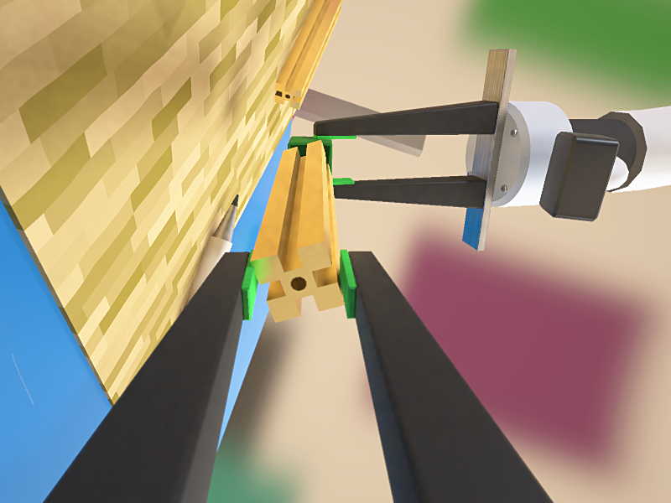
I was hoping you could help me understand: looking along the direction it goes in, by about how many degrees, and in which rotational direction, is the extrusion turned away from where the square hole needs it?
17° counterclockwise

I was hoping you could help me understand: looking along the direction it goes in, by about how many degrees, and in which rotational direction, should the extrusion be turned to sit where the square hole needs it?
17° clockwise

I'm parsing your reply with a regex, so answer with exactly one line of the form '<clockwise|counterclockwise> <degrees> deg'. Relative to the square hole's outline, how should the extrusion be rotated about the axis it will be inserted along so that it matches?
clockwise 17 deg

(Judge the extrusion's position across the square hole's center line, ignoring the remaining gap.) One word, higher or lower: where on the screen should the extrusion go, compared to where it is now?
lower

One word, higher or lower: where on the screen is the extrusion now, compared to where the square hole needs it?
higher

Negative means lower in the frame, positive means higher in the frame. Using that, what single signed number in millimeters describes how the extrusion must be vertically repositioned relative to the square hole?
-4.1 mm

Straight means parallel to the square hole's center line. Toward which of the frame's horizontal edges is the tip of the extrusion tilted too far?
Toward the top edge

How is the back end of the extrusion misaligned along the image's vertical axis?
Tilted down

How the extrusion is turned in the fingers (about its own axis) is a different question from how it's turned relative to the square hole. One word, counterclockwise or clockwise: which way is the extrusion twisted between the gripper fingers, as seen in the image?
counterclockwise

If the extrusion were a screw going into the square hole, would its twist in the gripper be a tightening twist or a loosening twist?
It would be a loosening twist of 17 degrees.

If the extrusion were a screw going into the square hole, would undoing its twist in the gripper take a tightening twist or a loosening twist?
It would take a tightening twist of 17 degrees.
